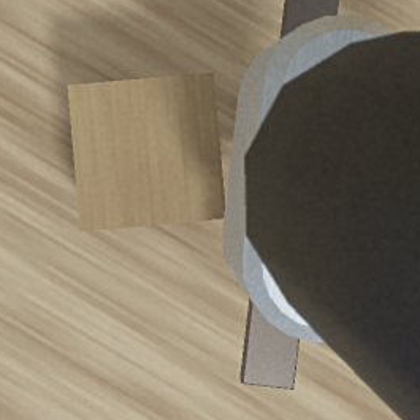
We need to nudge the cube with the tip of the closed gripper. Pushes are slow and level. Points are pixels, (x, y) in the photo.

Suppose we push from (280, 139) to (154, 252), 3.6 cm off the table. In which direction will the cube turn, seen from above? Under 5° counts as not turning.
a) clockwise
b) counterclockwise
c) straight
a
